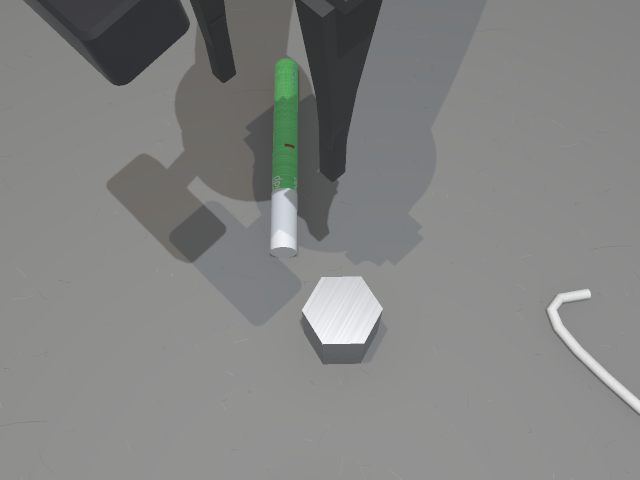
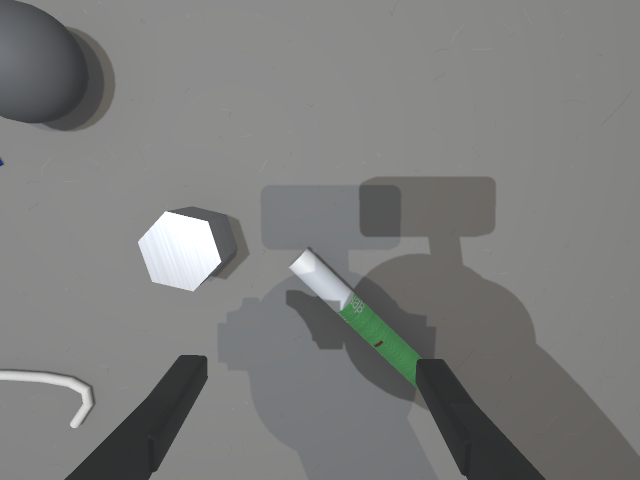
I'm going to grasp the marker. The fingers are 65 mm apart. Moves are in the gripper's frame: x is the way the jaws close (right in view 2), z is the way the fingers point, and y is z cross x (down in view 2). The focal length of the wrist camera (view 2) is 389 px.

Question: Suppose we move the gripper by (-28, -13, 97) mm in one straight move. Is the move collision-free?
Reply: No.

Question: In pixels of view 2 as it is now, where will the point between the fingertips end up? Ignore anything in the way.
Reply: (263, 263)

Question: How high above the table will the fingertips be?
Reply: 25 mm

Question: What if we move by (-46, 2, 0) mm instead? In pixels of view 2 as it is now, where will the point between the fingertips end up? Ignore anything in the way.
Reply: (165, 373)

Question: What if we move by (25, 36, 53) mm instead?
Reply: (365, 389)

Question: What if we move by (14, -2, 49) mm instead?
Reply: (344, 312)

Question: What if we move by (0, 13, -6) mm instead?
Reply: (311, 419)
